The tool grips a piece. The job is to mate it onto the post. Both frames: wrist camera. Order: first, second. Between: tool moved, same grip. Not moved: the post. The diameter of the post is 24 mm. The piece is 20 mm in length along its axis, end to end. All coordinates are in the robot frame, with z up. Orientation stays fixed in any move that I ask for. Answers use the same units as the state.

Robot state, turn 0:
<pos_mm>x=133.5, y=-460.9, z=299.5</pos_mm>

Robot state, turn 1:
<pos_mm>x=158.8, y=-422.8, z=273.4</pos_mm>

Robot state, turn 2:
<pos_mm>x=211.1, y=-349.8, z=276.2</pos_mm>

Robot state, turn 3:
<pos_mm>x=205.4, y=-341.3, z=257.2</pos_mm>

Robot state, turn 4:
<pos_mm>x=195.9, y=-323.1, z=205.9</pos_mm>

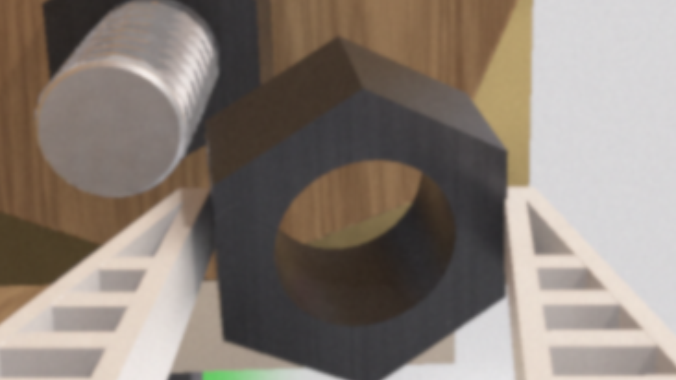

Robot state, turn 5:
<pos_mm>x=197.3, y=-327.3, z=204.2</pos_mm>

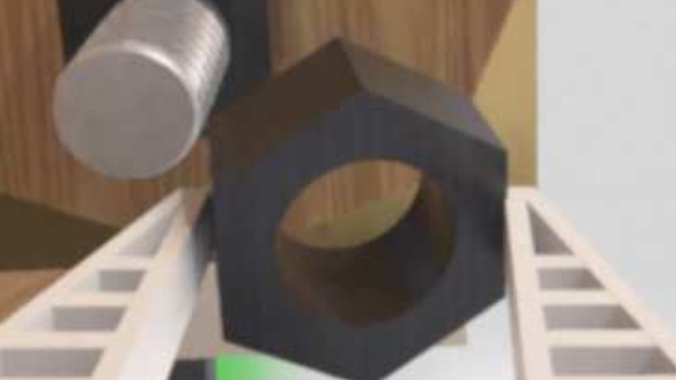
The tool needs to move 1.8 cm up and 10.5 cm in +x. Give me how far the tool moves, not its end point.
x=105.0, y=0.0, z=18.0
